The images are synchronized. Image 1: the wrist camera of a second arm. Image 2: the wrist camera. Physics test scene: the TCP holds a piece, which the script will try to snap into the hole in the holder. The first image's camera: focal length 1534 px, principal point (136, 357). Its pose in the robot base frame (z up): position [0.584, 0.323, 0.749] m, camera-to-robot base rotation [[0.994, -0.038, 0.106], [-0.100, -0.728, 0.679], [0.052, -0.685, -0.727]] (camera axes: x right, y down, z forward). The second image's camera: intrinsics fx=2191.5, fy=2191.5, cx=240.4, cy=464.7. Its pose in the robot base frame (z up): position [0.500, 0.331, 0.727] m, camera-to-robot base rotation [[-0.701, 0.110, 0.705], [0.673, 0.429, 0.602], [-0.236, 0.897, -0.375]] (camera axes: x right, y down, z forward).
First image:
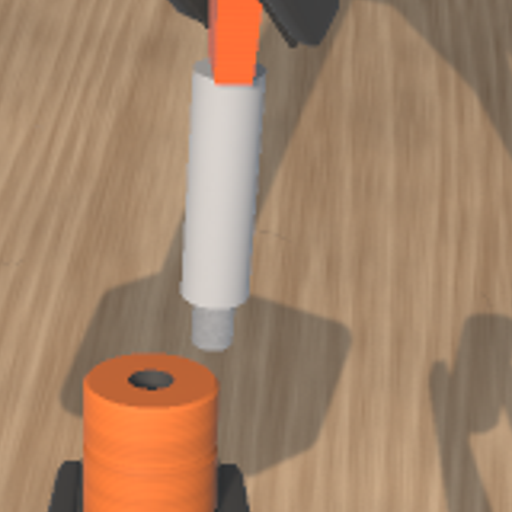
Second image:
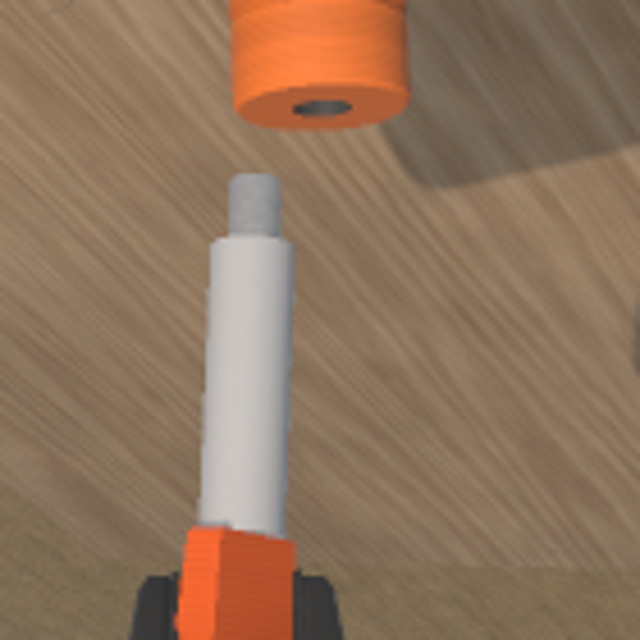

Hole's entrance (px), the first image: (151, 379)
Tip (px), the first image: (211, 341)
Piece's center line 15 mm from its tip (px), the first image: (222, 184)
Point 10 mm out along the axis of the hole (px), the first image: (152, 276)
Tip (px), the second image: (256, 180)
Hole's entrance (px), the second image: (322, 108)
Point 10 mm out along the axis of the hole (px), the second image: (328, 250)
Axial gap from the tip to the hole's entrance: 4.3 mm
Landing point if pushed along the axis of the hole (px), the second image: (253, 121)
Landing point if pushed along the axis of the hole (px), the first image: (210, 385)
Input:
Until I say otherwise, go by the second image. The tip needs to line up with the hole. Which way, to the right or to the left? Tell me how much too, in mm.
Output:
4.8 mm right
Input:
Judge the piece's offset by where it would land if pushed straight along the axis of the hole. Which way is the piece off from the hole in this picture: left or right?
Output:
left
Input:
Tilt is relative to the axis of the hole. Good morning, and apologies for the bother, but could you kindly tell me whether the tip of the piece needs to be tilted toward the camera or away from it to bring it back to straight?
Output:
Toward
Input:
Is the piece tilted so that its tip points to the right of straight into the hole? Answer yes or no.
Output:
yes
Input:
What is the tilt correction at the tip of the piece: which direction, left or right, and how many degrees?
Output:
Left, 4.3°
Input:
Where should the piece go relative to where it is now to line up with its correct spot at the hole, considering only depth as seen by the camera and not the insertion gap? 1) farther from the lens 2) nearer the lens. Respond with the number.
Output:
2
